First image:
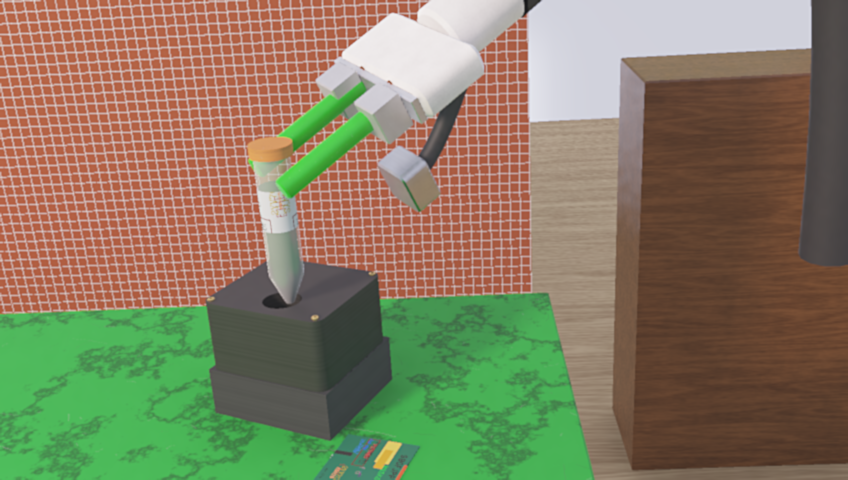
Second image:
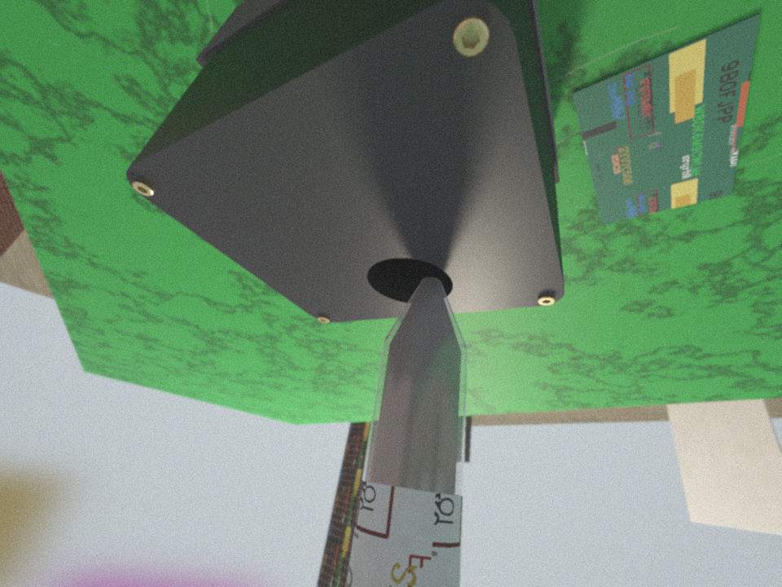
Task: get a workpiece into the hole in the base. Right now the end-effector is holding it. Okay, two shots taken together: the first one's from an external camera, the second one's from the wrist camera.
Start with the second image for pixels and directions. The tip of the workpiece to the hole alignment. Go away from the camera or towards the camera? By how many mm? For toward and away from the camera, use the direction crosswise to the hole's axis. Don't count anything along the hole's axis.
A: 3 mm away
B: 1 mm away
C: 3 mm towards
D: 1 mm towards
A
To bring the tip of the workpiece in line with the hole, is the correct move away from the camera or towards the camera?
Away
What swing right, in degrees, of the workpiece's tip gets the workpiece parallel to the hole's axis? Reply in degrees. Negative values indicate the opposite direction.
1
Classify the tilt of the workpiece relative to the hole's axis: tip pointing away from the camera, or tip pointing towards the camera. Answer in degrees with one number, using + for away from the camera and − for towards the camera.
-1
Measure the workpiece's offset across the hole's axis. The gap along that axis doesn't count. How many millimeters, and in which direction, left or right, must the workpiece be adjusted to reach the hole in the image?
7 mm, left
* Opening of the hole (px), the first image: x=282, y=300
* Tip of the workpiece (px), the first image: x=290, y=301
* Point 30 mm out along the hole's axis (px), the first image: x=277, y=261
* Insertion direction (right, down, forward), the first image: [0.05, 0.93, 0.36]
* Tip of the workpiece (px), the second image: x=431, y=282
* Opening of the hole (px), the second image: x=409, y=283
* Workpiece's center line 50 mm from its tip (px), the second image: x=415, y=454
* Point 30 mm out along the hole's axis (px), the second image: x=395, y=372
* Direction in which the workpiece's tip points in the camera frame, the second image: [0.13, -0.88, 0.46]
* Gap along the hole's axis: 0 mm
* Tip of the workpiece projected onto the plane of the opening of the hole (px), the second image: x=431, y=281
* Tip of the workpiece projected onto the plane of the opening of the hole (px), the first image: x=290, y=302
